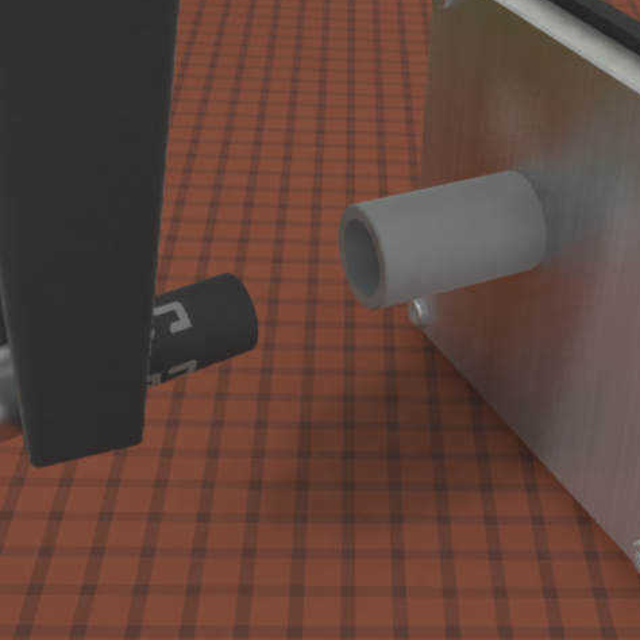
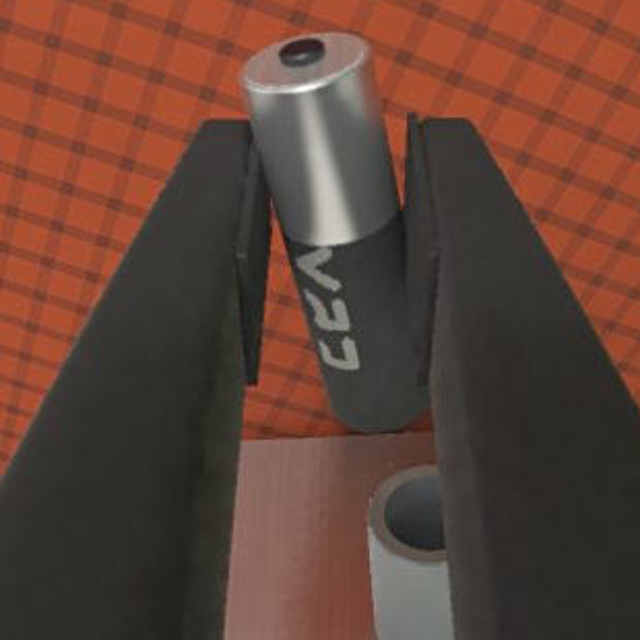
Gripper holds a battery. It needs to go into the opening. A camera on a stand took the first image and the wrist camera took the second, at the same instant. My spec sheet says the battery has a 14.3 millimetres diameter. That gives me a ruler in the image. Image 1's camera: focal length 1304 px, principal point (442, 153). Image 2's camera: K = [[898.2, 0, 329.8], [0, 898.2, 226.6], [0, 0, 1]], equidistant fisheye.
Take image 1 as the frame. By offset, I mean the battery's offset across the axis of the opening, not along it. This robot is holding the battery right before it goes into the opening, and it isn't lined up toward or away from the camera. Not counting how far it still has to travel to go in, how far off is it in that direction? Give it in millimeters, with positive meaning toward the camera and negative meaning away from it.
+5.4 mm

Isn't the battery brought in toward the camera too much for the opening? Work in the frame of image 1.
Yes

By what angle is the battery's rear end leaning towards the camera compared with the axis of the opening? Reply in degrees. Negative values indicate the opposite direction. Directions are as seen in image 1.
5

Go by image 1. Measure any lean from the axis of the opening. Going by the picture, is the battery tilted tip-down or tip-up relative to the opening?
tip-up
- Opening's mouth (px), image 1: (361, 257)
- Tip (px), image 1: (239, 311)
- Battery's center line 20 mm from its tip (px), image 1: (133, 348)
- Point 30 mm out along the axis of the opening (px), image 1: (209, 293)
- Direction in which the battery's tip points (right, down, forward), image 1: [0.80, -0.24, 0.55]
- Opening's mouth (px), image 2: (431, 512)
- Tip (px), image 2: (381, 395)
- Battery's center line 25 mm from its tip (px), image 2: (347, 248)
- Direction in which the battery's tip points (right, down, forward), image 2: [0.20, 0.81, 0.55]
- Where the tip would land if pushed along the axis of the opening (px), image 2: (387, 513)
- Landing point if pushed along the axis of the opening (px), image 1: (377, 276)

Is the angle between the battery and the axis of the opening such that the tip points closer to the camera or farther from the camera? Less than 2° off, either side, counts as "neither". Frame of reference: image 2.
neither
